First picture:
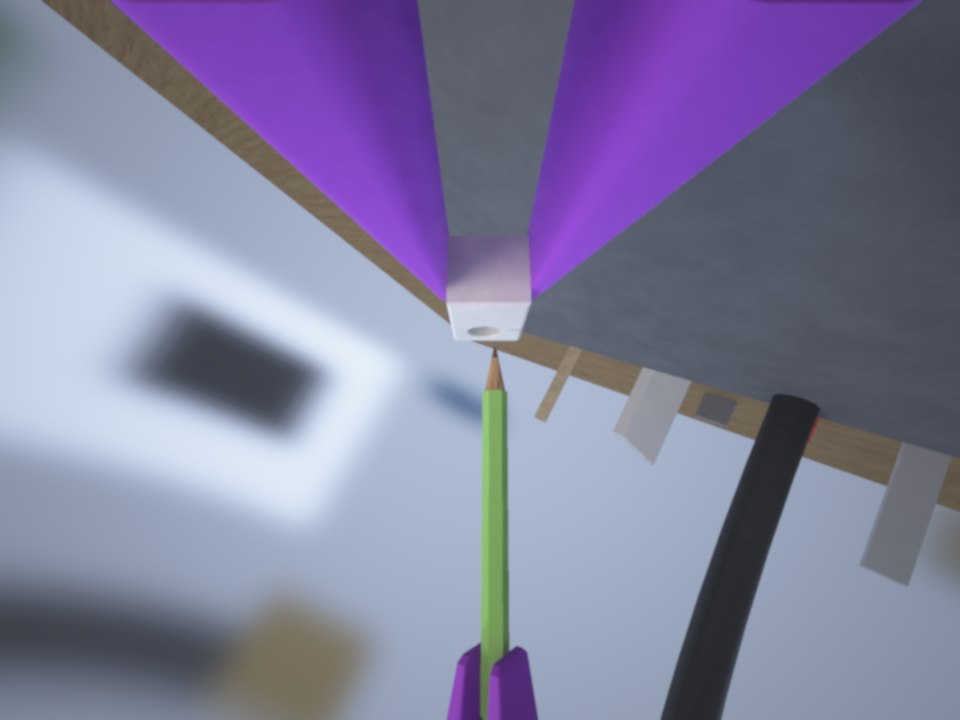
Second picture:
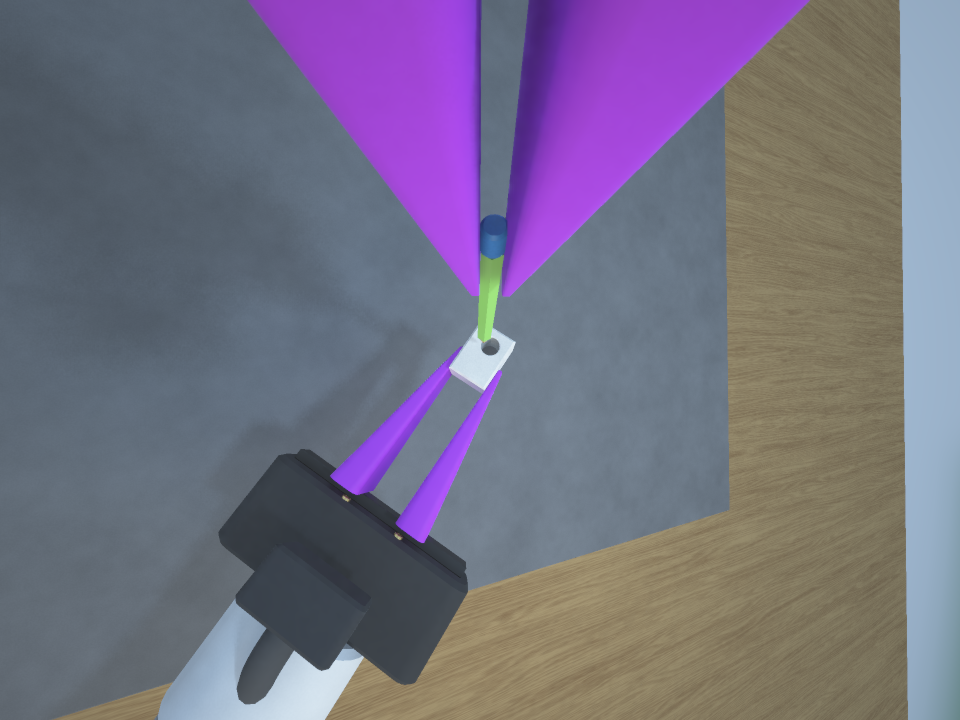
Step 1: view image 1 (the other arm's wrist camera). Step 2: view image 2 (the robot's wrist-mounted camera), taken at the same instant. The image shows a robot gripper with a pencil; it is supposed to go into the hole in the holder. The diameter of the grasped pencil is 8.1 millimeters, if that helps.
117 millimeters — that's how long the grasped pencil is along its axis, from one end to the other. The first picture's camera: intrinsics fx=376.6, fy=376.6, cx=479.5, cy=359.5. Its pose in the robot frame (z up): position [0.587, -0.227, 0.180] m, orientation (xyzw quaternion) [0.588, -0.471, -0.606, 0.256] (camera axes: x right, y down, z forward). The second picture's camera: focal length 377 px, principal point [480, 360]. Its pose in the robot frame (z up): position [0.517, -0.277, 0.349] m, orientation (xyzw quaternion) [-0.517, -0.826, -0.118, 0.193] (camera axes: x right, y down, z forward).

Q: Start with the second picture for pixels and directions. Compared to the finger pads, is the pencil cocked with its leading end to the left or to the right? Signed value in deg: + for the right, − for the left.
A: -1

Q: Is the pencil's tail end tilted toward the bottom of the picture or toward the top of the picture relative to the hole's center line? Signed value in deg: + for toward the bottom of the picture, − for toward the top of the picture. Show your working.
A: Leading end at [483, 342]
50 mm back along its center line: [486, 311]
If it were straight, that would be at [484, 312]
The difference has a component of 1.0 px toward the top of the picture
At about 2.15 px/mm, that's 1.0 / 2.15 = 0.5 mm
Its tail end leans asin(0.5 / 50) = 1° that way, so its leading end points toward the bottom of the picture
=> -1

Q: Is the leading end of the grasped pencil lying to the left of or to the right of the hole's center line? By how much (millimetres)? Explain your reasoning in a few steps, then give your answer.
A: Leading end at [483, 342], hole at [490, 346]
Gap along the axis ≈ 5.9 mm
Pushed straight in, it lands at [483, 344]
Its miss has a component of 6.8 px to the left
Scale that way ≈ 1.7 px/mm
Offset = 6.8 / 1.7 = 4.0 mm
=> left, 4.0 mm

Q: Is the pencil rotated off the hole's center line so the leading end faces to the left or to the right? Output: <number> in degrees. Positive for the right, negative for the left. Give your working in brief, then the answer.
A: Leading end at [483, 342]
50 mm back along its center line: [486, 311]
If it were straight, that would be at [484, 312]
The difference has a component of 1.9 px to the right
At about 2.26 px/mm, that's 1.9 / 2.26 = 0.8 mm
Its tail end leans asin(0.8 / 50) = 1° that way, so its leading end points to the left
=> -1
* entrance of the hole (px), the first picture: [483, 332]
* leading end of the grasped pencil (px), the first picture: [494, 347]
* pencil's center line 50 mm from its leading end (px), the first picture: [495, 503]
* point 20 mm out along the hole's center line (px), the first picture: [484, 389]
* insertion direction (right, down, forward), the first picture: [0.00, -0.97, 0.25]
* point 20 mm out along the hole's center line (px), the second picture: [491, 336]
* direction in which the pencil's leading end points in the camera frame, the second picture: [-0.02, 0.22, 0.97]
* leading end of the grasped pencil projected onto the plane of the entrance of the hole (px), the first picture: [494, 330]
